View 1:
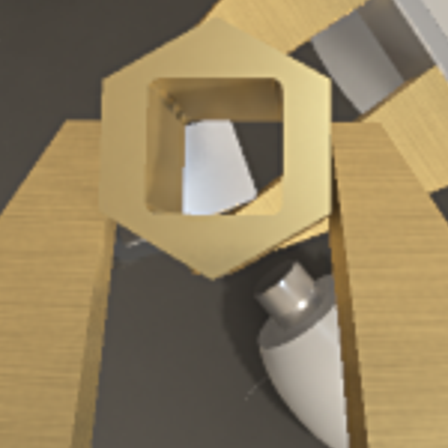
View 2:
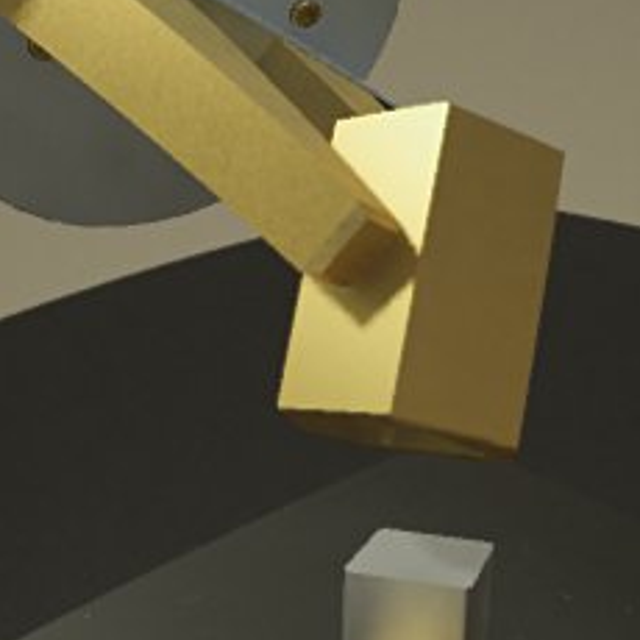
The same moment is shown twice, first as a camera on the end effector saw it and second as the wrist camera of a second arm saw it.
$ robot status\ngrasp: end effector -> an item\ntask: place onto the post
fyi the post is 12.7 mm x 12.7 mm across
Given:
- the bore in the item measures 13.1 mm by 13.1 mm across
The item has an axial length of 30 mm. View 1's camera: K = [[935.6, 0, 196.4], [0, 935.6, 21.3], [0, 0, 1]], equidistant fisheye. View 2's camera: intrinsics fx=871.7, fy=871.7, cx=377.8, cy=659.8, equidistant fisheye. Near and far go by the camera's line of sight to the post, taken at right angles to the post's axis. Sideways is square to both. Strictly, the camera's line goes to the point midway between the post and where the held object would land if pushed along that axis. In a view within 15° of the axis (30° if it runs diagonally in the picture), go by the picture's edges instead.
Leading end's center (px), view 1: (235, 171)
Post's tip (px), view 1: (202, 168)
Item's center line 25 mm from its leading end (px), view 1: (218, 151)
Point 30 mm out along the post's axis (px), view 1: (279, 121)
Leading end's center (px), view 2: (400, 438)
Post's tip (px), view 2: (422, 556)
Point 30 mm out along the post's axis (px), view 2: (433, 254)
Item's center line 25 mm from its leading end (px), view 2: (444, 203)
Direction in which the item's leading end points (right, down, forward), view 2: [-0.18, 0.98, 0.13]
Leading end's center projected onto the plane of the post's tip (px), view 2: (397, 552)
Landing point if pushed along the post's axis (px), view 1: (208, 186)

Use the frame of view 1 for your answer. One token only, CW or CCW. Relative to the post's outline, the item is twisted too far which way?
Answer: CW

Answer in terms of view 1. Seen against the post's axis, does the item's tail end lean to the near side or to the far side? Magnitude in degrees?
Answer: Near side, 22 degrees
